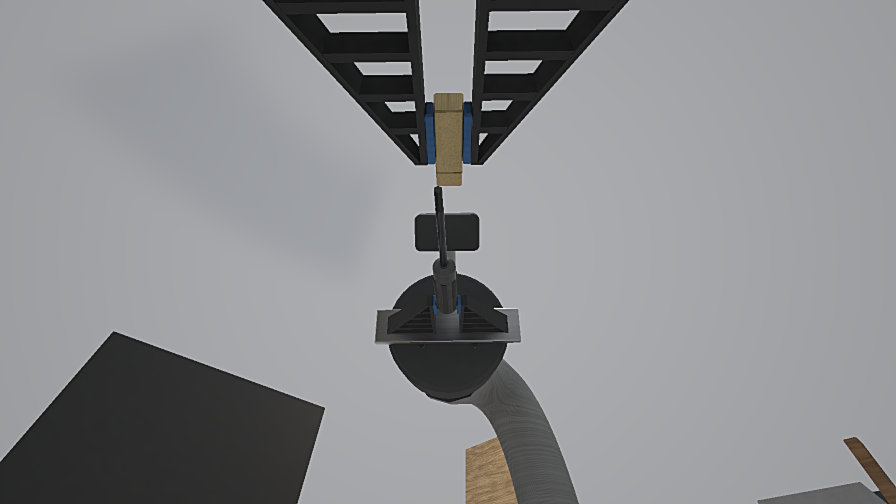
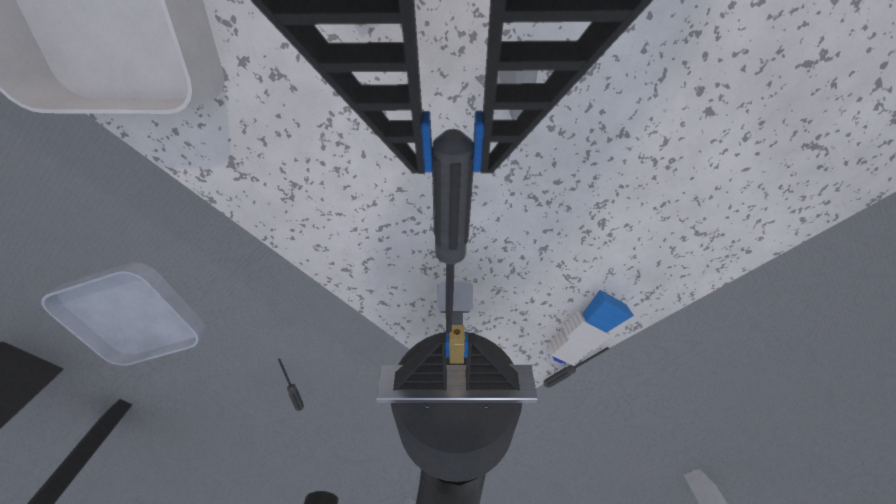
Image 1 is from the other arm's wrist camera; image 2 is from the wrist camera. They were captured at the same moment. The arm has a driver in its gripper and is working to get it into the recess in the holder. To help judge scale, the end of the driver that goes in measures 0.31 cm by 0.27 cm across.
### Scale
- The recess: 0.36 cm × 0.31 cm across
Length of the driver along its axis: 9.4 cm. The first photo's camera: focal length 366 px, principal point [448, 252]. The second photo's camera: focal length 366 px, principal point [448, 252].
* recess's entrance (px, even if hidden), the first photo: [449, 176]
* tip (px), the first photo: [437, 188]
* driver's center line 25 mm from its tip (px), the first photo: [441, 233]
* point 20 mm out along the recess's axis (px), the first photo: [449, 220]
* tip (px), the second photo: [448, 330]
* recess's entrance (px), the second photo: [456, 331]
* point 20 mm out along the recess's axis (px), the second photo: [457, 306]
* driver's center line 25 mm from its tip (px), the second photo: [449, 297]
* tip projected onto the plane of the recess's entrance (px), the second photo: [449, 343]
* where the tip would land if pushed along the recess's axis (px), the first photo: [436, 161]
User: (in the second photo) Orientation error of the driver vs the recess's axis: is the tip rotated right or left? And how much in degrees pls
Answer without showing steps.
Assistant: left, 1 degree
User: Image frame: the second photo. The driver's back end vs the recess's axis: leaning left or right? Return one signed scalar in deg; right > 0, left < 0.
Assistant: 1
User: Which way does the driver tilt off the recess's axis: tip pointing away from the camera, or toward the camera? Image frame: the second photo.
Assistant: away
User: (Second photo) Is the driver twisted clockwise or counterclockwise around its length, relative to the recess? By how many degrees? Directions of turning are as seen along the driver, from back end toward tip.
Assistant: Can't tell exactly from this view: probably between 27 degrees clockwise and 5 degrees counterclockwise. A closer look or another angle would help.
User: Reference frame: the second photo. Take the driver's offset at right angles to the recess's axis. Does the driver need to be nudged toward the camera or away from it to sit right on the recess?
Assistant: Away from it
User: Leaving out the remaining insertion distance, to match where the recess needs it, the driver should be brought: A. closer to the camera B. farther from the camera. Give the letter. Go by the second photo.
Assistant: B
